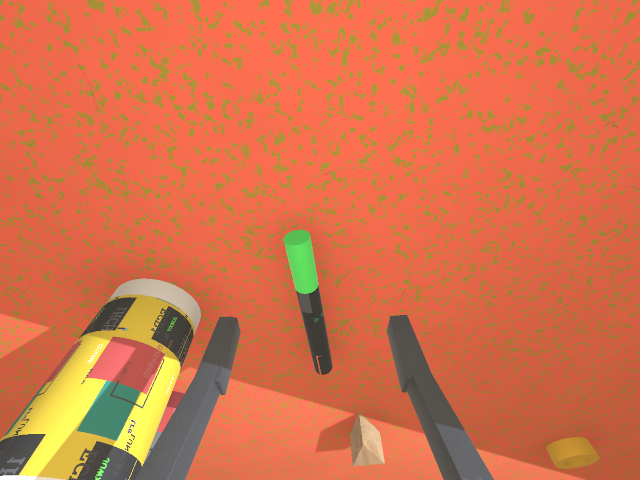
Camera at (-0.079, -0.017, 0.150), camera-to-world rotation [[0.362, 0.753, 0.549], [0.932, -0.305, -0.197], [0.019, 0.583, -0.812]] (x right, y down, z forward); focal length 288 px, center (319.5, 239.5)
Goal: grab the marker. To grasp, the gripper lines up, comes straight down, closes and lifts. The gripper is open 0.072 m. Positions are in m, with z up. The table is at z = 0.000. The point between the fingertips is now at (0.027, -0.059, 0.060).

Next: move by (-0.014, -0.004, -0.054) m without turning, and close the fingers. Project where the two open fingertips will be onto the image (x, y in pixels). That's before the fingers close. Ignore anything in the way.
(239, 239) and (357, 239)

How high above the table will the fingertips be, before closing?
0.006 m

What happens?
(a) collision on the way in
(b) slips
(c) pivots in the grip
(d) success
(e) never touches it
d

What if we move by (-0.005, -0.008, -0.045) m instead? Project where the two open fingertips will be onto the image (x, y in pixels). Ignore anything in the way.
(238, 262) and (357, 261)

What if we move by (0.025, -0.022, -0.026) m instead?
(237, 322) and (353, 321)

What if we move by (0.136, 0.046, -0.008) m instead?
(392, 409) and (489, 407)

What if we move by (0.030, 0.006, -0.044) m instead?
(284, 294) and (393, 294)

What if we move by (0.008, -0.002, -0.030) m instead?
(254, 291) and (377, 291)

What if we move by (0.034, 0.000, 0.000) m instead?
(271, 361) and (402, 359)

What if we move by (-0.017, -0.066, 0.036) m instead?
(49, 417) and (234, 414)
